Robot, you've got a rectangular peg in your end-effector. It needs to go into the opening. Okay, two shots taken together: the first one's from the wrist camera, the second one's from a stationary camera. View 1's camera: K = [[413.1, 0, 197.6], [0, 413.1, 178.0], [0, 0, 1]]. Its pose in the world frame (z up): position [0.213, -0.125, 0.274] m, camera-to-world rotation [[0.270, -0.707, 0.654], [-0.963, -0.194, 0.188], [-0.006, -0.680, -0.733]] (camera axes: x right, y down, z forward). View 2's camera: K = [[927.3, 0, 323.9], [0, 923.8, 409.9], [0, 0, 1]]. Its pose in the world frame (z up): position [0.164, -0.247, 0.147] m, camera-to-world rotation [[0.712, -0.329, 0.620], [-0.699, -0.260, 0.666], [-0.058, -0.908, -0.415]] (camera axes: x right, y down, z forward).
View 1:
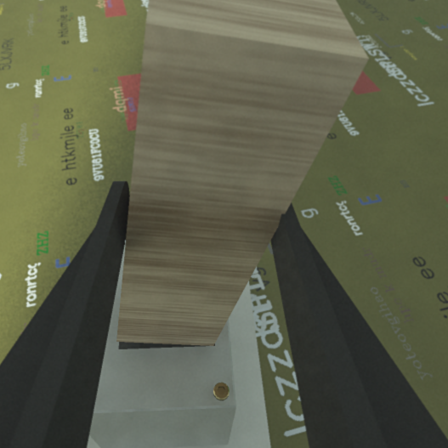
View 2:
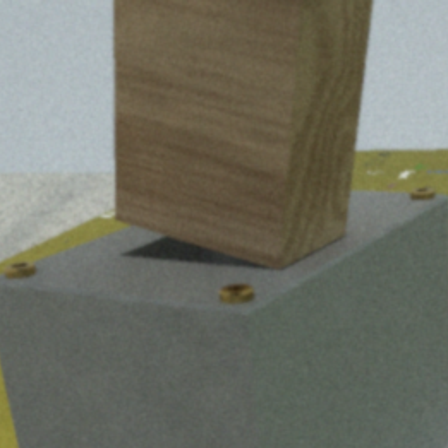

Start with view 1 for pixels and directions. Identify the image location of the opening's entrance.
x=167, y=315

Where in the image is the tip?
x=166, y=311

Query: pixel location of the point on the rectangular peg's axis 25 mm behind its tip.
x=174, y=283

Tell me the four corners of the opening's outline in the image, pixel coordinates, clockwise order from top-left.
x=124, y=287, x=211, y=284, x=215, y=345, x=118, y=349

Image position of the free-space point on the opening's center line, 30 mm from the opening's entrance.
x=162, y=281

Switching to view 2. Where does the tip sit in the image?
x=232, y=227

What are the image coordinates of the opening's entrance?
x=234, y=245

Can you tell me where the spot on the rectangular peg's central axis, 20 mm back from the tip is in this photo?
x=237, y=134

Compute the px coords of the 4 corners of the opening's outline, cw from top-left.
x=118, y=255, x=195, y=224, x=347, y=235, x=281, y=270

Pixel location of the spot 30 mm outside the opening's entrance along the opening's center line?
x=219, y=102

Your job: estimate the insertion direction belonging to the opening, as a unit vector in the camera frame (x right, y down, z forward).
[0.06, 0.91, 0.41]

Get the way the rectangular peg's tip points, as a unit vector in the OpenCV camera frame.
[-0.10, 0.86, 0.49]

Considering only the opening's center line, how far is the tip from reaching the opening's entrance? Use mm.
3.9 mm

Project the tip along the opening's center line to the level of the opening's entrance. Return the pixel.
x=234, y=245

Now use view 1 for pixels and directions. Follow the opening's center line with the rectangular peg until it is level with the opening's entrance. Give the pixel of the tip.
x=167, y=315

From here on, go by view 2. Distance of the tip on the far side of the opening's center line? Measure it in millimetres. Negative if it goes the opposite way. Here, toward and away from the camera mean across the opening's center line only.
0.0
